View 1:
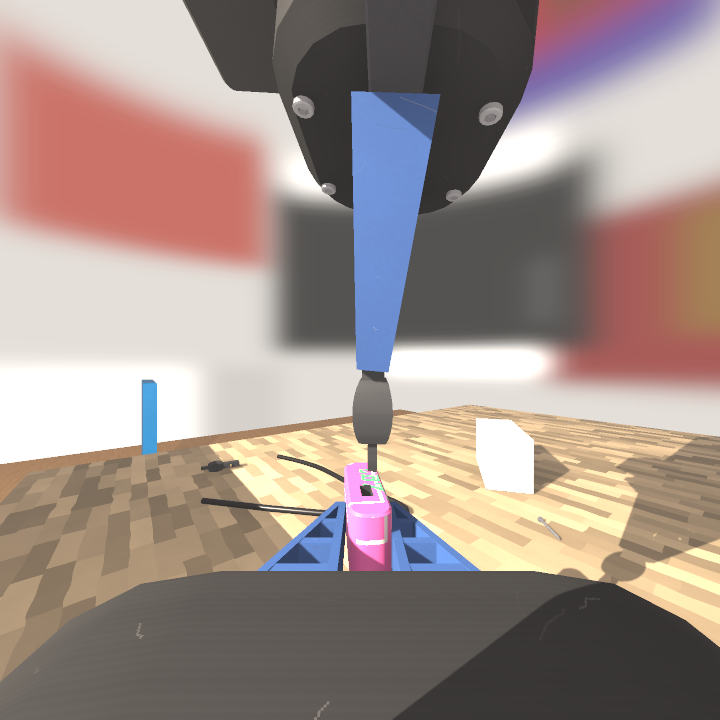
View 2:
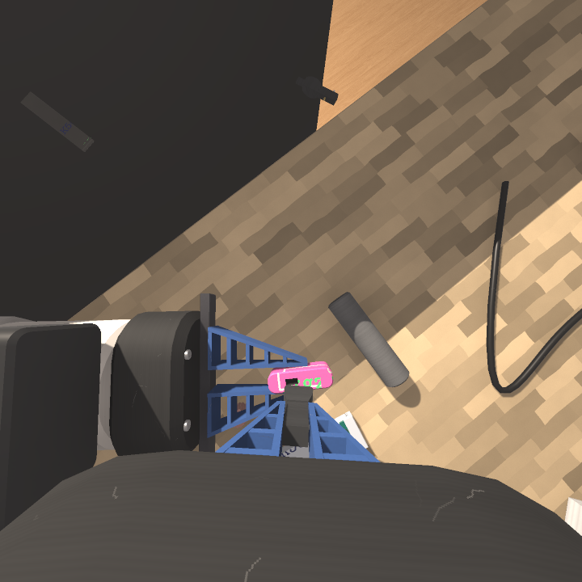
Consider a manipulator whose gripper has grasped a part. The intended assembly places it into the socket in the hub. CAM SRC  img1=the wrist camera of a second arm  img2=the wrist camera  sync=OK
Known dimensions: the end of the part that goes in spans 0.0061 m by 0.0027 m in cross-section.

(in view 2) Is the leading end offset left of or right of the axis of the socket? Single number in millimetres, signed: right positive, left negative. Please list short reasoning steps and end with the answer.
Leading end at (299, 388), socket at (291, 381)
Gap along the axis ≈ 5.0 mm
Pushed straight in, it lands at (299, 385)
Its miss has a component of 7.6 px right
Scale that way ≈ 1.88 px/mm
Offset = 7.6 / 1.88 = 4.0 mm
Answer: 4.0

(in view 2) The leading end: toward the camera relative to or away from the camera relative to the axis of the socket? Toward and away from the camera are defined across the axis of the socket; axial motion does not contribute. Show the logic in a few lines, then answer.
View 2: leading end at (299, 388), socket at (291, 381)
View 1: leading end at (372, 467), socket at (366, 490)
Let g be the gap along the axis, d the offset away from view 2's camera, and s the offset to the right in view 2
s ≈ 4.0 mm
In view 2 it looks 2.6 mm out along the axis: 0.28 g + 0.96 d - 0.05 s = 2.6
In view 1 it looks 6.2 mm out along the axis: 0.91 g - 0.03 d + 0.42 s = 6.2
Solving: g = 5.0 mm, d = 1.5 mm
Answer: Away

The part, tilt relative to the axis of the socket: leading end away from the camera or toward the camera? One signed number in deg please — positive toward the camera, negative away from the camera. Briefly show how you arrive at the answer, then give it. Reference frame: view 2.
If it were straight, the part would be seen about 18° from end-on
It's seen about 18° from end-on
Its tail end leans 18 - 18 = 0°
Answer: 0

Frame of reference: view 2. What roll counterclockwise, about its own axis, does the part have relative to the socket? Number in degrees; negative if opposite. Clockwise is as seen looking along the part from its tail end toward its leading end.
-9

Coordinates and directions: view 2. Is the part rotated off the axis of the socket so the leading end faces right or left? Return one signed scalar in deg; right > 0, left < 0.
1

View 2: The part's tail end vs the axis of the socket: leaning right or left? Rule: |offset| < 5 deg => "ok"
ok
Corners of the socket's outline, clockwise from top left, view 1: (359, 485), (370, 484), (373, 495), (361, 496)
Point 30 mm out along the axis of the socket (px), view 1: (366, 385)
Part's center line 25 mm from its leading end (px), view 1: (373, 383)
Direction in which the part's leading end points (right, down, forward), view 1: [-0.01, 1.00, 0.05]
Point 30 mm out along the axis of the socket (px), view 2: (289, 403)
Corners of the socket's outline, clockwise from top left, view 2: (285, 379), (297, 377), (298, 384), (285, 385)
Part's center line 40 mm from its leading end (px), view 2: (296, 426)
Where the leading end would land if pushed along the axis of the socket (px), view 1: (372, 484)

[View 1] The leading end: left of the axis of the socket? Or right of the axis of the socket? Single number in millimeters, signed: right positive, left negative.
1.7

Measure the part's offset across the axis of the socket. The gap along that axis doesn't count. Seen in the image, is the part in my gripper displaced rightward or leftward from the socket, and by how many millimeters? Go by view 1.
Rightward, 1.7 mm

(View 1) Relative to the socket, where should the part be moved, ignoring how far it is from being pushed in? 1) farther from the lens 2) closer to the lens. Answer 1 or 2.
2

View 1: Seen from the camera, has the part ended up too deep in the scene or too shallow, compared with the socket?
Too deep
